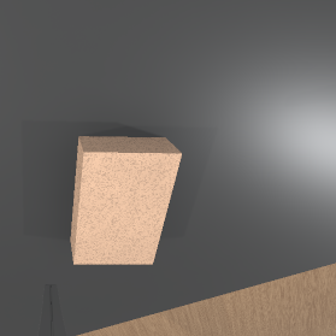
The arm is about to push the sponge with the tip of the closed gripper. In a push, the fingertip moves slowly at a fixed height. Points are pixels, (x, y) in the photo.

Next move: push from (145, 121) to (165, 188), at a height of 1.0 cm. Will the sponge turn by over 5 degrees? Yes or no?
Yes
